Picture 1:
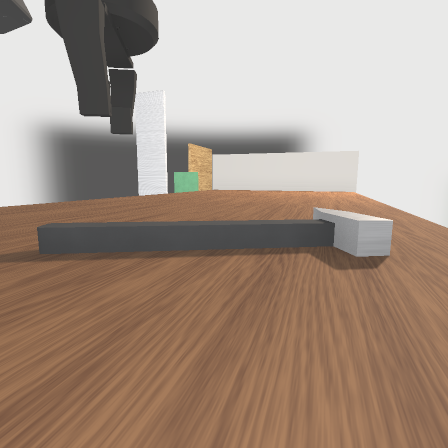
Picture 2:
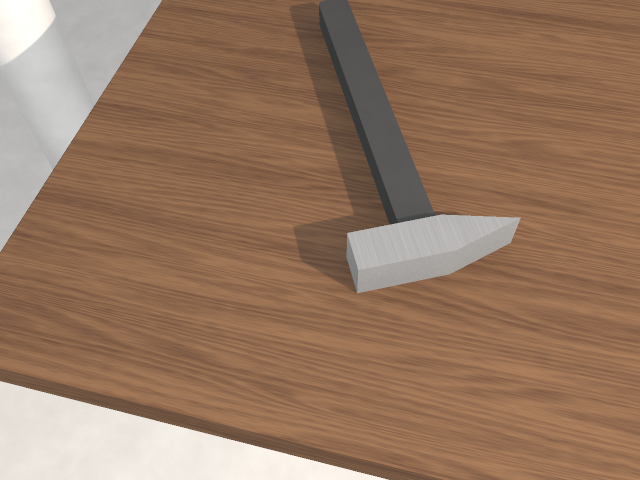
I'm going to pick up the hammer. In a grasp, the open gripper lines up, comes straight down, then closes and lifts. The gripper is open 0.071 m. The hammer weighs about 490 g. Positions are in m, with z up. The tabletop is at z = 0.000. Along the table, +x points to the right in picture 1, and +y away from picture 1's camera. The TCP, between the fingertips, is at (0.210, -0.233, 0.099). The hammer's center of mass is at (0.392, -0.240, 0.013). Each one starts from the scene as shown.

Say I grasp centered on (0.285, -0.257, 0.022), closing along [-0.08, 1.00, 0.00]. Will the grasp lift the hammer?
No.

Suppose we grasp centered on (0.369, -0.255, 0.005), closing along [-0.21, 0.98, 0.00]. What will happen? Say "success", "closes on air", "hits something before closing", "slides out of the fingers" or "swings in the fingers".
success

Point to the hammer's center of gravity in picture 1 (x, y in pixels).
(325, 229)

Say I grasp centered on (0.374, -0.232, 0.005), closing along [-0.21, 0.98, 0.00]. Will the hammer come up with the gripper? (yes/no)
yes

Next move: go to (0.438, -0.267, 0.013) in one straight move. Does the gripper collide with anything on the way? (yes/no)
yes
